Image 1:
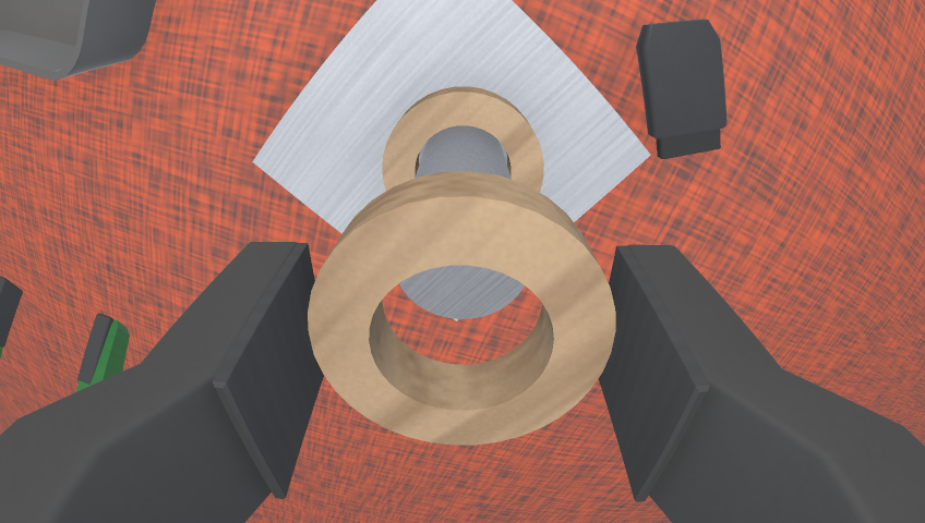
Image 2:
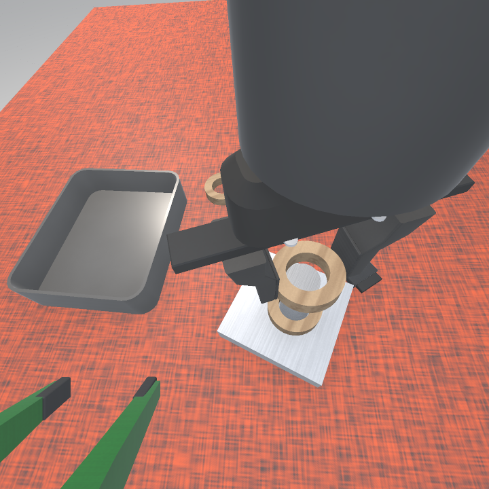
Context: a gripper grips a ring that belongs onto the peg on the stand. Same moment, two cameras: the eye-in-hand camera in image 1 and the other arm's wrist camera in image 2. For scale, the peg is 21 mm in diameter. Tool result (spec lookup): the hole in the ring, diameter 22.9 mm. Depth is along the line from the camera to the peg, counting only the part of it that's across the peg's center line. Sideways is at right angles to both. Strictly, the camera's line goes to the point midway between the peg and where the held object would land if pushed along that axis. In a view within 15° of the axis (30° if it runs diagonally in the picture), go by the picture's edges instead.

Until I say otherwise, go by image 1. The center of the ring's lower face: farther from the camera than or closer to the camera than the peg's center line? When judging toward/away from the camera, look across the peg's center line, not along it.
farther
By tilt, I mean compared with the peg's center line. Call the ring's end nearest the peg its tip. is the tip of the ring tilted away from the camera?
yes
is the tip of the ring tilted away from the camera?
yes
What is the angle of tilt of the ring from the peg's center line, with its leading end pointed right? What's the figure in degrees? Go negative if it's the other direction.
1
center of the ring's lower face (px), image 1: (462, 303)
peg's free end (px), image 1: (462, 263)
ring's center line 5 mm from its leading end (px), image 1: (461, 324)
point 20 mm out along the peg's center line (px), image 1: (461, 354)
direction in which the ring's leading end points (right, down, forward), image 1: [0.01, -0.46, 0.89]
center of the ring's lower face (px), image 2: (305, 279)
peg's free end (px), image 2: (302, 279)
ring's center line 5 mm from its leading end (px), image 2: (306, 275)
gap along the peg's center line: 6.0 mm
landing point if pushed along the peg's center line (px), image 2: (304, 283)
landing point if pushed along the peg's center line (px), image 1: (462, 280)
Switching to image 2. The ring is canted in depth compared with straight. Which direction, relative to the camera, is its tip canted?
Toward the camera
